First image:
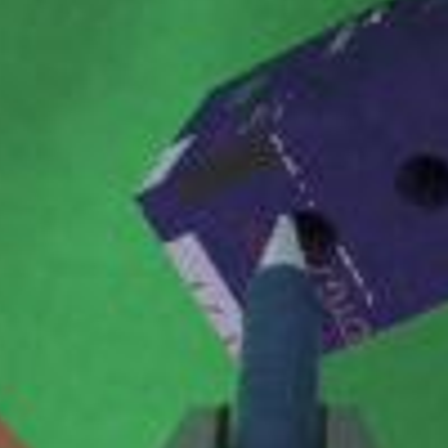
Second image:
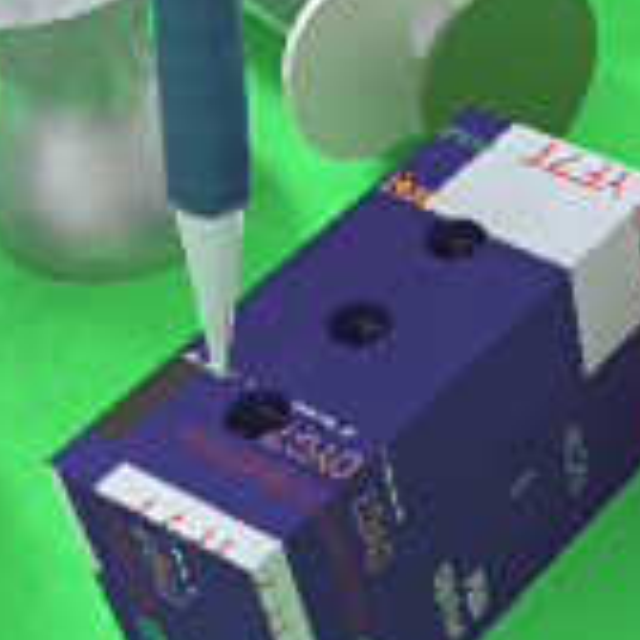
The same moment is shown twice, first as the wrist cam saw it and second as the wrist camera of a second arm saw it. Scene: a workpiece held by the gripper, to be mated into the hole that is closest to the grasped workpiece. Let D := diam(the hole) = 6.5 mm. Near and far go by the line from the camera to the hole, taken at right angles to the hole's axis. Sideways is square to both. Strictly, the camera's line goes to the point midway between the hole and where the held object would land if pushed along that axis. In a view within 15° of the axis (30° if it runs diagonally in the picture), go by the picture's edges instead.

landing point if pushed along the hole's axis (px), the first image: (291, 207)
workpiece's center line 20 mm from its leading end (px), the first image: (282, 299)
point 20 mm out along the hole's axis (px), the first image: (264, 321)
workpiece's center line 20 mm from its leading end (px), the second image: (208, 183)
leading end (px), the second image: (220, 372)
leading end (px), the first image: (285, 219)
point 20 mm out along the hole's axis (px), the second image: (202, 243)
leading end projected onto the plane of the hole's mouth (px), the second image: (229, 396)

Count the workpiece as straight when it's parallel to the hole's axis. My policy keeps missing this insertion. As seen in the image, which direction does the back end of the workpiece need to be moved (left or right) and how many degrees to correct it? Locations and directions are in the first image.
Left, 10 degrees

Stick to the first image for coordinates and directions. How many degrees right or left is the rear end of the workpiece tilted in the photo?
10° right.

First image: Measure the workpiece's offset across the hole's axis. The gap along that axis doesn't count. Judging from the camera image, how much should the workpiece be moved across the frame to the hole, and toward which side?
3.0 mm toward the right

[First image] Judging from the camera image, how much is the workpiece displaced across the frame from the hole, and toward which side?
3.0 mm toward the left
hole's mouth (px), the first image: (307, 239)

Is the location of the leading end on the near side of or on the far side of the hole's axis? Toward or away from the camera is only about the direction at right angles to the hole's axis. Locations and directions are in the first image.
near side

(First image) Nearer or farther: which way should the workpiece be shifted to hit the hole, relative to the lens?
Farther

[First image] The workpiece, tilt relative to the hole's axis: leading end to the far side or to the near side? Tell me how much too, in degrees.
6° to the far side

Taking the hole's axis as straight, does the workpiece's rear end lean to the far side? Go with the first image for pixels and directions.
no
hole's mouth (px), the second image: (257, 413)

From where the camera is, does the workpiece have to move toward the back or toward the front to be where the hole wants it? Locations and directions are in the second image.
front

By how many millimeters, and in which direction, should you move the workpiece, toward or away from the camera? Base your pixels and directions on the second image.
3.3 mm toward the camera

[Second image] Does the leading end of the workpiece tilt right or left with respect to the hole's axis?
left
